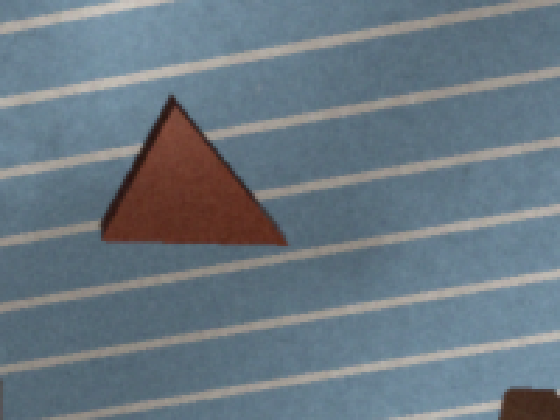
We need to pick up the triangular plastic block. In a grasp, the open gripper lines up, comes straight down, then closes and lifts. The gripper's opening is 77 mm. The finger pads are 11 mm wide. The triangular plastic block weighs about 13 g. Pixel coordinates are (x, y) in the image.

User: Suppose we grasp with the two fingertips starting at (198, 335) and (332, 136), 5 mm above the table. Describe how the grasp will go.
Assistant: It's held firmly, and lifts cleanly.
